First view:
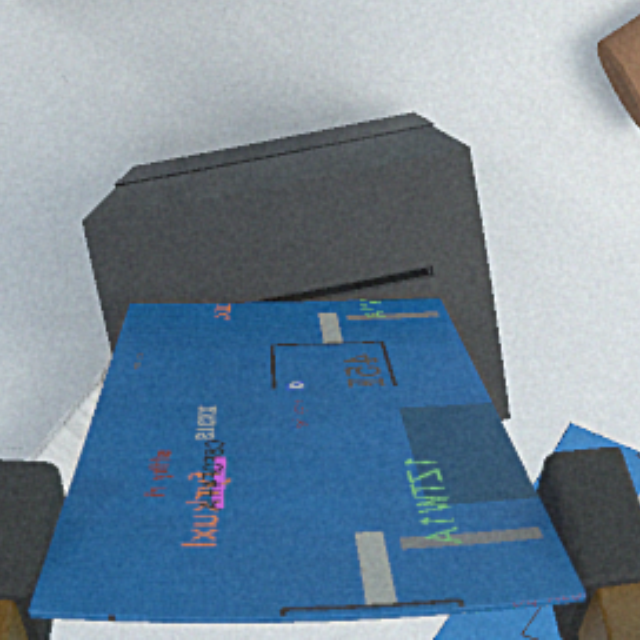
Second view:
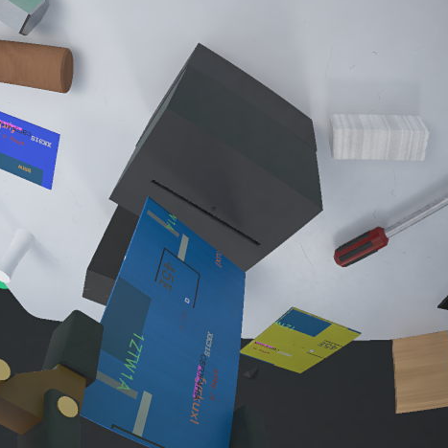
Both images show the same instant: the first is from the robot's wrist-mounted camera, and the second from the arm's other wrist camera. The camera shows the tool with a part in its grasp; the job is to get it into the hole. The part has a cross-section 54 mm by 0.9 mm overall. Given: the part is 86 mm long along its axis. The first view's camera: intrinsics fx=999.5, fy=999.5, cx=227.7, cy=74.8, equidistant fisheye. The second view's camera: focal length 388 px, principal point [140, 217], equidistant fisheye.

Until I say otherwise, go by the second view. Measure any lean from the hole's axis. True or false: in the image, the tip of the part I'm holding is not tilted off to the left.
False
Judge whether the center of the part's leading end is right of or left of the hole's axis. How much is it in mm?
1 mm left
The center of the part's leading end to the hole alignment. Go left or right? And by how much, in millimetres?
1 mm right
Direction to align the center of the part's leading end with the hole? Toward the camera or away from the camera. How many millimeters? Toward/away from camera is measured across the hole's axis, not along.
2 mm toward
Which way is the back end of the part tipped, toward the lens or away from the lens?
Toward the lens
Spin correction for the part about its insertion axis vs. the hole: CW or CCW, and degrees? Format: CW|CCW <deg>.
CCW 10.0
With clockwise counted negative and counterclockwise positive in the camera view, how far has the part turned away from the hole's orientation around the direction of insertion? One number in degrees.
-10.0°
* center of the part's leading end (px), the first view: [285, 304]
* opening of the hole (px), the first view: [286, 300]
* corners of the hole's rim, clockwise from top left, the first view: [146, 320], [425, 268], [426, 276], [147, 328]
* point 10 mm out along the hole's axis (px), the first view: [287, 314]
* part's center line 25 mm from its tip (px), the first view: [290, 363]
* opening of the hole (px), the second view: [208, 214]
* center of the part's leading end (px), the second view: [199, 237]
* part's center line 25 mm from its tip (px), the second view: [191, 283]
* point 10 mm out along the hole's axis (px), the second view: [204, 231]
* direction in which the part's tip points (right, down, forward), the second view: [0.23, -0.62, 0.75]
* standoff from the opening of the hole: 12 mm
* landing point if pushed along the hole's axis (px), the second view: [204, 217]
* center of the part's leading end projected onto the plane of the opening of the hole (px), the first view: [284, 287]
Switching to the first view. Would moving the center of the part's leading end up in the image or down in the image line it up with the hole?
down
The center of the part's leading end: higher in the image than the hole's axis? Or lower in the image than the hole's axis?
higher
